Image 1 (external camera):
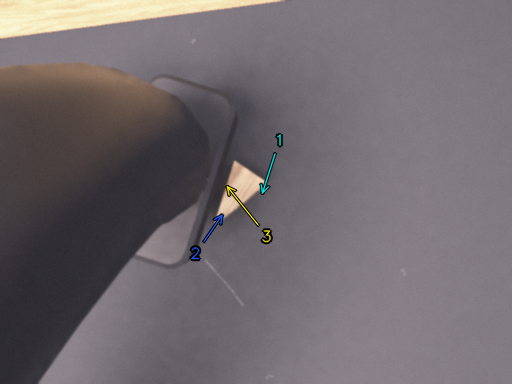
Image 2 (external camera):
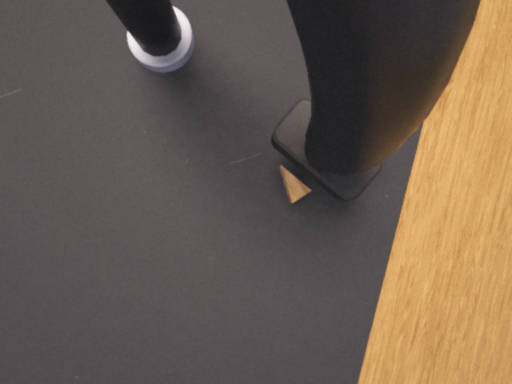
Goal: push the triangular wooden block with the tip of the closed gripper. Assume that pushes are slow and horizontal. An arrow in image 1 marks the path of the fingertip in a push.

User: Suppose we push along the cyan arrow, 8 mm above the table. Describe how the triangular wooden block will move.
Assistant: It slides, and turns clockwise by about 45° (seen from above).

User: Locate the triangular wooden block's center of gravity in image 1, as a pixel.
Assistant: (239, 190)
